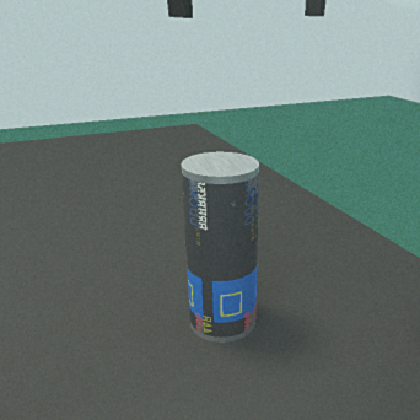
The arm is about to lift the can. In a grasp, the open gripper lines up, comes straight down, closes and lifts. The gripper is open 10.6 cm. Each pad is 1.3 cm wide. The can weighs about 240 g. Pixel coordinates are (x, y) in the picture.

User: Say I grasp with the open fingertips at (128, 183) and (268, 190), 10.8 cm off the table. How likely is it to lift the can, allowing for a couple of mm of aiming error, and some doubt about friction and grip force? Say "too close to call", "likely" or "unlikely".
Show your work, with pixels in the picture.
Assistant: Way in: clear.
The fingers overlap it by 2.6 cm from their tips.
They only catch its edge, so the first finger pushes it aside.
Answer: unlikely
